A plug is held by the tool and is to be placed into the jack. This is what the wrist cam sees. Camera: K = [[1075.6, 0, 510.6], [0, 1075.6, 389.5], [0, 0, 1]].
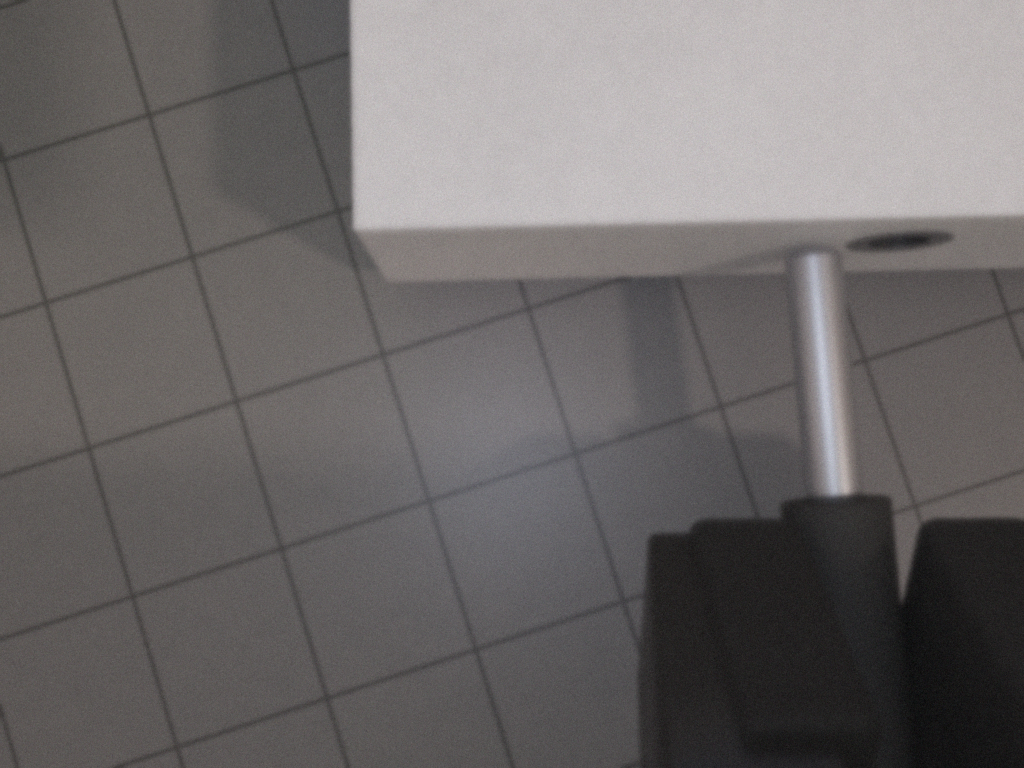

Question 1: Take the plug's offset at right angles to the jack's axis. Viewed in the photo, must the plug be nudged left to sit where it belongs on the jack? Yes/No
No

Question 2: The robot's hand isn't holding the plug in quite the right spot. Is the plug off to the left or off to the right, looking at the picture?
It's off to the left.

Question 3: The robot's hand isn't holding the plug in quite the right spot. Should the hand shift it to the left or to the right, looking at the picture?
It should shift it to the right.

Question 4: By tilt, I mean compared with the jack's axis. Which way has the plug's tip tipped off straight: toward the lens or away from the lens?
Toward the lens, by 4°.

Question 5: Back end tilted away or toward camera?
away

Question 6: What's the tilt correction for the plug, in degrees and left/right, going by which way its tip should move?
2° right

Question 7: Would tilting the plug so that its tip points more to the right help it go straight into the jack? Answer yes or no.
yes
